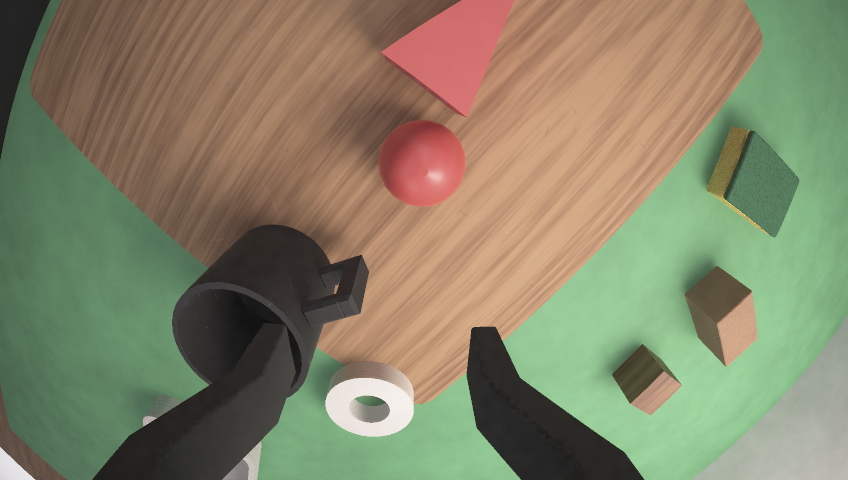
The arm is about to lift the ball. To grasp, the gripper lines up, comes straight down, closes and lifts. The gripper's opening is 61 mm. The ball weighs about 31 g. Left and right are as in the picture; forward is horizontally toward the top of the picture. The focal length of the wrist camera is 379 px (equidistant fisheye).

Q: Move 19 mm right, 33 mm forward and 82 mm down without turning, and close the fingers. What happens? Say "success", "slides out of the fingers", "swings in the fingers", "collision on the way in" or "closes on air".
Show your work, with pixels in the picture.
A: Open fingertips: [363, 192] and [485, 194]
Their height above the table: 40 mm
Way in: clear.
The fingers overlap it by 7 mm from their tips.
They meet a corner or a slope.
That's too steep for friction to hold.
Answer: slides out of the fingers

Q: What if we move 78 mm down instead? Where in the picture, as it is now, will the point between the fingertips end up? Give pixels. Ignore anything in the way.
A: [388, 258]

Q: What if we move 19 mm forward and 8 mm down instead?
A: [376, 292]

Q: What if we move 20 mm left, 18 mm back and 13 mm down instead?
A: [331, 367]

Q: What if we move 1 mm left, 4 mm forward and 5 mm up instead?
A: [372, 354]

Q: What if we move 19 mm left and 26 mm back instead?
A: [333, 405]

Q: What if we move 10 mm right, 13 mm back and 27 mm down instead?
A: [408, 337]

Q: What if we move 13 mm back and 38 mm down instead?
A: [385, 322]

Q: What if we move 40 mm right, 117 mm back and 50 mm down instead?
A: [460, 443]
